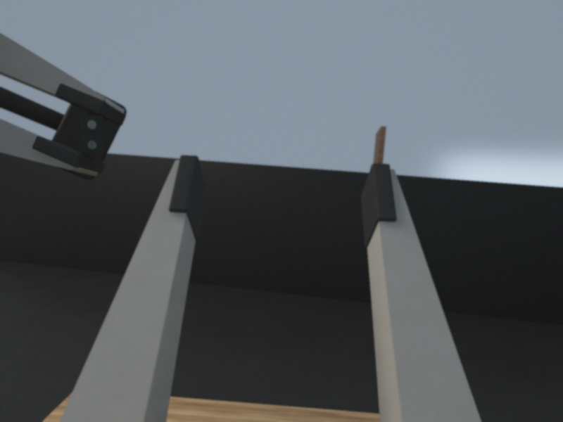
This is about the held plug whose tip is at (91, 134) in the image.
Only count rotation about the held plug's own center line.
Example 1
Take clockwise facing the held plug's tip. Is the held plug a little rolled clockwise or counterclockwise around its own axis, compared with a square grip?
Counterclockwise
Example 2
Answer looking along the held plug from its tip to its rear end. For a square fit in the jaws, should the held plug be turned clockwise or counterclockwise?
Clockwise
